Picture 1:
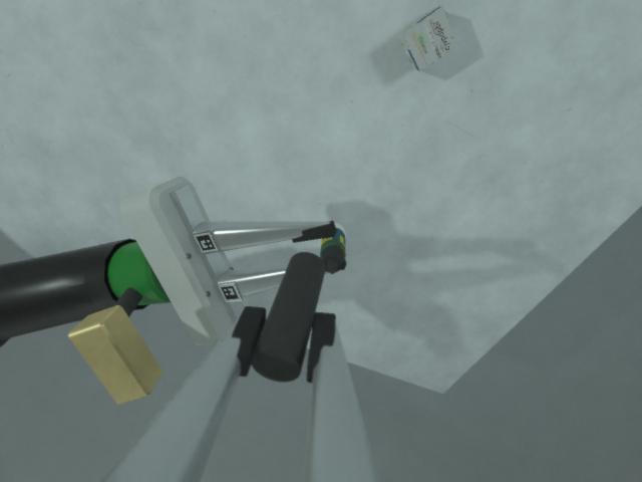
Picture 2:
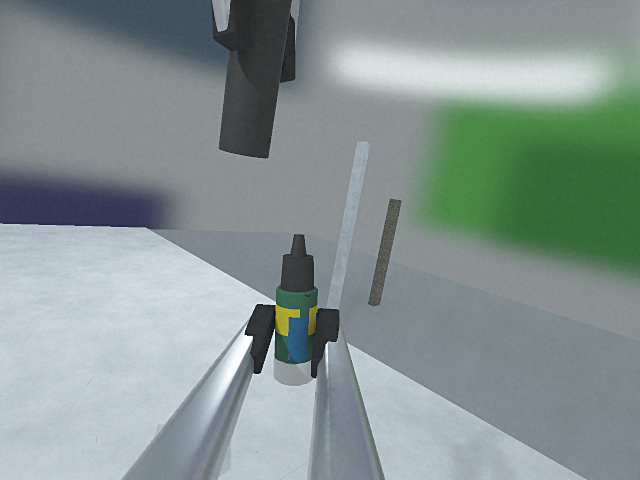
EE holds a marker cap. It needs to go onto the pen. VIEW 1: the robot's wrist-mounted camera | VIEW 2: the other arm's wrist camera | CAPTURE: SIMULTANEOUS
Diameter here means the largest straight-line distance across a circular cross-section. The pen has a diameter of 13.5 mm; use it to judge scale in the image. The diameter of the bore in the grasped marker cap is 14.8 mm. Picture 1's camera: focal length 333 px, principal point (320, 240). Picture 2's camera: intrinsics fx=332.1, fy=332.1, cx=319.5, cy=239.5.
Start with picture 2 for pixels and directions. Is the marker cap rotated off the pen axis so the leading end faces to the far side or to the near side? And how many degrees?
far side, 11.5 degrees
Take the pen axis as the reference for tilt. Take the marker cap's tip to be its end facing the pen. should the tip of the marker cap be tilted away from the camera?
no
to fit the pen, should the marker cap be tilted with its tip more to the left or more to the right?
right
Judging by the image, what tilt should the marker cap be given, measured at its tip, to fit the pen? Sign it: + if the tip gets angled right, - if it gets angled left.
7.3°
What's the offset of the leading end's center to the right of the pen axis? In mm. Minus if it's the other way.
-21.6
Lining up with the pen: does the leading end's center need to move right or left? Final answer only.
right
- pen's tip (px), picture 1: (332, 271)
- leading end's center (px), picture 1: (307, 266)
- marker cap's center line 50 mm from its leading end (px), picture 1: (279, 353)
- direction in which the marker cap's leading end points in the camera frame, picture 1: [0.17, -0.57, 0.80]
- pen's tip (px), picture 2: (299, 234)
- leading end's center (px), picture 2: (243, 153)
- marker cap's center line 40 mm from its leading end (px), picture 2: (259, 32)
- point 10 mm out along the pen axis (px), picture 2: (300, 209)
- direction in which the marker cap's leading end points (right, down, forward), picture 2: [-0.19, 0.94, 0.29]
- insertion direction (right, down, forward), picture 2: [-0.04, 0.99, 0.11]
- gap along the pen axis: 29.7 mm
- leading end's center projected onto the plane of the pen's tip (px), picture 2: (242, 233)
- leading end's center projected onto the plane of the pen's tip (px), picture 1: (312, 241)
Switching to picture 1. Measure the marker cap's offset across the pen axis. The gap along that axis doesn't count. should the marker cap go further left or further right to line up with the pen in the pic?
further right
